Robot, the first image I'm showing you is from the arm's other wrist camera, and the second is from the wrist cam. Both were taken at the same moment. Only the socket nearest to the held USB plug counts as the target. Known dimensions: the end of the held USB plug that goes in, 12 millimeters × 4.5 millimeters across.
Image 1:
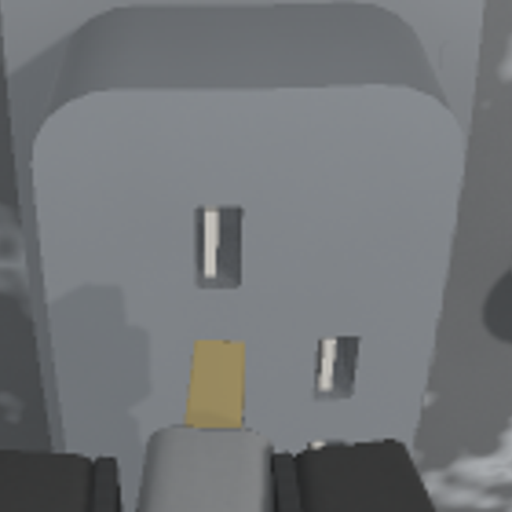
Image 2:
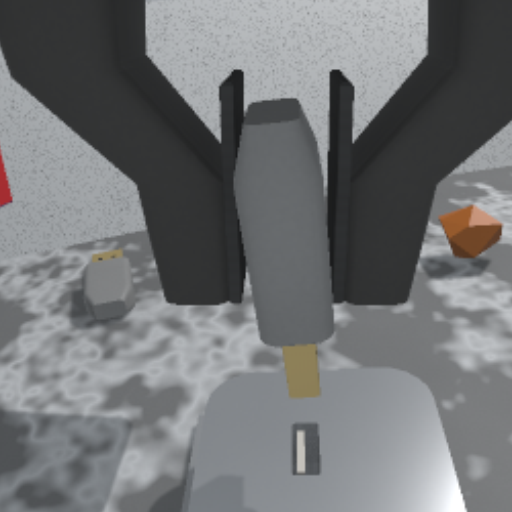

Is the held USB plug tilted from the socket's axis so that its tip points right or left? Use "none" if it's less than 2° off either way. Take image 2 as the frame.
Right
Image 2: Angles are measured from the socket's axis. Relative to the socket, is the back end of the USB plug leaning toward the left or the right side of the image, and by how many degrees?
Toward the left side, 4 degrees
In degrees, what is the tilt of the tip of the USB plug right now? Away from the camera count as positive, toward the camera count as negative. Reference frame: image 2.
+2°
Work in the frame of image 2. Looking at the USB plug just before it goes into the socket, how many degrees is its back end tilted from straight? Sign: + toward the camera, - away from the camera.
+2°
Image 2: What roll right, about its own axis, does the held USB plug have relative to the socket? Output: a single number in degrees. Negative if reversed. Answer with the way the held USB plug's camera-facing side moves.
0
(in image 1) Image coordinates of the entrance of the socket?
(218, 249)
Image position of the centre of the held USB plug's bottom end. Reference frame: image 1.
(220, 378)
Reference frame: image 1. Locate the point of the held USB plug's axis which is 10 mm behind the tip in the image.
(212, 460)
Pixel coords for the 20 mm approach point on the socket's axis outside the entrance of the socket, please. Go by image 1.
(219, 379)
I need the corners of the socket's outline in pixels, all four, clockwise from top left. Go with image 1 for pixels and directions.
(195, 206), (242, 206), (240, 288), (196, 288)
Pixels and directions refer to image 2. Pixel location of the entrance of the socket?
(305, 448)
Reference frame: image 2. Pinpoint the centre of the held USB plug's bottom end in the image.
(304, 370)
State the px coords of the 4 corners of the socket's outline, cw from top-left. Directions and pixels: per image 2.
(292, 423), (318, 422), (321, 474), (292, 475)
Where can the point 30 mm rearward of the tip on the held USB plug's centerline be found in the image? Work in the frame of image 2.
(281, 188)
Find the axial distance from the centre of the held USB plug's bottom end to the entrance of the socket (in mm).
19.2 mm
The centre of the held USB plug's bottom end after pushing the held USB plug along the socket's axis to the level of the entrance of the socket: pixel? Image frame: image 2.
(306, 451)
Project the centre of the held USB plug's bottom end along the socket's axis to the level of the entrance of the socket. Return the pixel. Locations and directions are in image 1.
(219, 253)
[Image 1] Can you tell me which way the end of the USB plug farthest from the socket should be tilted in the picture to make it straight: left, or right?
Right
